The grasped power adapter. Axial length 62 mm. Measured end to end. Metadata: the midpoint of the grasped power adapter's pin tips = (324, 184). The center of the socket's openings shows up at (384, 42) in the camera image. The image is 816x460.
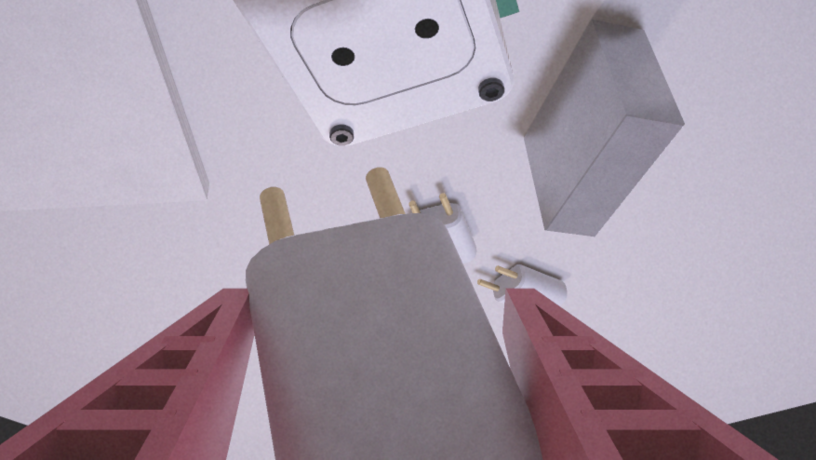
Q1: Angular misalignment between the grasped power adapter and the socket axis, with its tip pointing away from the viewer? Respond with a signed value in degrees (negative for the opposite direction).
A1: 6
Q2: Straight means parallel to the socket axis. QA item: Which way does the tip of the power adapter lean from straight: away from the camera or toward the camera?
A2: The tip leans 6° away from the camera.
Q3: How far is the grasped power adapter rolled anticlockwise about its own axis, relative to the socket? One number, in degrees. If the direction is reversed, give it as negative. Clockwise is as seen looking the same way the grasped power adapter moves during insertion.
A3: -21
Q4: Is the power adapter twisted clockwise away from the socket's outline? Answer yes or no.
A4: Yes
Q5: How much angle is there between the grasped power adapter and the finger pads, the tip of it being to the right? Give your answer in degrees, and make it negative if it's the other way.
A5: -15
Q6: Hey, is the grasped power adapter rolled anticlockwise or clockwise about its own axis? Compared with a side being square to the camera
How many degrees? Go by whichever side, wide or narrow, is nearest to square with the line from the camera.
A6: Clockwise, 9°
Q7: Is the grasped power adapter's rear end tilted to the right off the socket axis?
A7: Yes
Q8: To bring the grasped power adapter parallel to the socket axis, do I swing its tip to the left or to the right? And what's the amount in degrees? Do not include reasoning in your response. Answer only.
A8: Right, 13°
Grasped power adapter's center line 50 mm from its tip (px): (402, 440)
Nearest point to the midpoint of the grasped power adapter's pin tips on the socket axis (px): (393, 181)
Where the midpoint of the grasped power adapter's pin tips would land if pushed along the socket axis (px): (327, 45)
